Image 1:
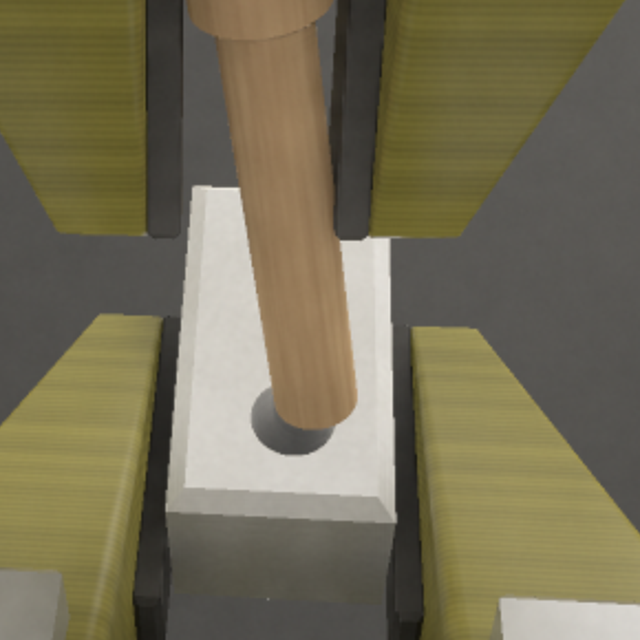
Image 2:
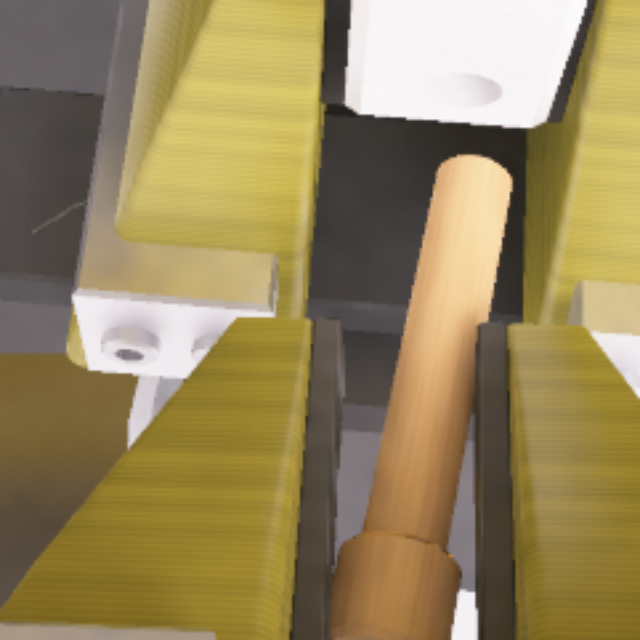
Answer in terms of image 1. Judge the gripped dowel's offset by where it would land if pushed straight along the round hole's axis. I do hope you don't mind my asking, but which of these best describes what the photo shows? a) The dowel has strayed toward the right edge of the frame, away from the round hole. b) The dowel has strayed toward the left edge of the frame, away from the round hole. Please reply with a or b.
a

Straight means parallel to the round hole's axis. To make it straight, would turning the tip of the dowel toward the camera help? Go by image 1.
No

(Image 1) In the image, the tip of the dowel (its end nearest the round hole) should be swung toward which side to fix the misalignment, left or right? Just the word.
left

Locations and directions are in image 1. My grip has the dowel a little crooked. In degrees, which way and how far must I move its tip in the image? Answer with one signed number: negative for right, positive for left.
8°

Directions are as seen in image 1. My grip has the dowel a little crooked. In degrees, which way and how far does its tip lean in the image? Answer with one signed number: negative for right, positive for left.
-8°

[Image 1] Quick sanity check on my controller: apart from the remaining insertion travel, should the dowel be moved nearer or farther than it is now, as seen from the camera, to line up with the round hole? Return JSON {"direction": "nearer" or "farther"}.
{"direction": "farther"}
